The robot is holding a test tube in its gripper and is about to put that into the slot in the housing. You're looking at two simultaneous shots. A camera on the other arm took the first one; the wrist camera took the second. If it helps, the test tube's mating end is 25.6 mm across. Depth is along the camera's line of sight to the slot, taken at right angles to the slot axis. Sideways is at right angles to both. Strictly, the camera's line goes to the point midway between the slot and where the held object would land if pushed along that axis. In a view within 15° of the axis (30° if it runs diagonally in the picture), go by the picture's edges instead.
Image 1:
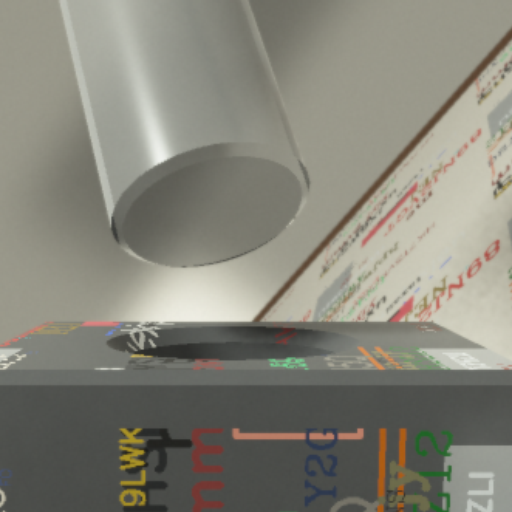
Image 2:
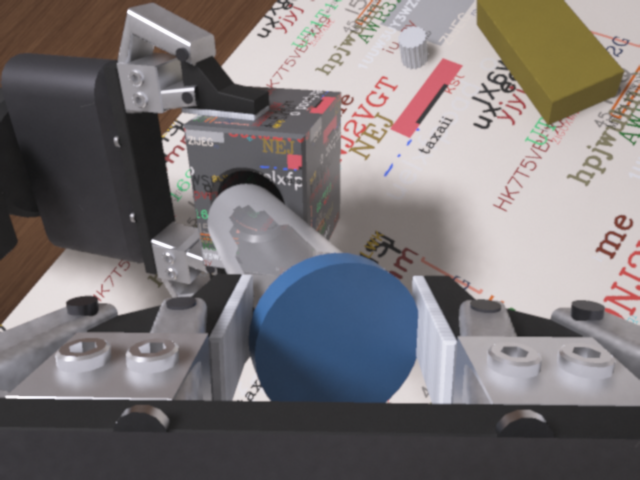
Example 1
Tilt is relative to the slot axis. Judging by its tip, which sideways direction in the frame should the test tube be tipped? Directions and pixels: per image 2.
Right
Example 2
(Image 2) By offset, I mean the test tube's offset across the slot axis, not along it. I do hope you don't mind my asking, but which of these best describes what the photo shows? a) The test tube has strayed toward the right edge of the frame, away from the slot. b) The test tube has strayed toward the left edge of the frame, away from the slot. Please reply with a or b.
a
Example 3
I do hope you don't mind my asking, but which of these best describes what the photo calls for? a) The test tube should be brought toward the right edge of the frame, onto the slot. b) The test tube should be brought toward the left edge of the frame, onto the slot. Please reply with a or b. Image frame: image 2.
b
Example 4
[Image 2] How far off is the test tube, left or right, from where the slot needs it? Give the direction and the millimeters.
2.2 mm right
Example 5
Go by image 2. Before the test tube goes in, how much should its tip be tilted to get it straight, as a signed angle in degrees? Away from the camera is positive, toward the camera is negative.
-32°
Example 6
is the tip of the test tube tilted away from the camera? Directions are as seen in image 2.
yes
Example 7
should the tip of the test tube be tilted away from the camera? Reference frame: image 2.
no
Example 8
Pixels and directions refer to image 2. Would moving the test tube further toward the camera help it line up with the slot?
No
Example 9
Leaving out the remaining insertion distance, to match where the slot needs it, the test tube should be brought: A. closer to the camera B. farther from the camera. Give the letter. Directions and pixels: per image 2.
B
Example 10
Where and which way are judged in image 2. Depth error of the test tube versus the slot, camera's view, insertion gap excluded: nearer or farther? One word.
nearer
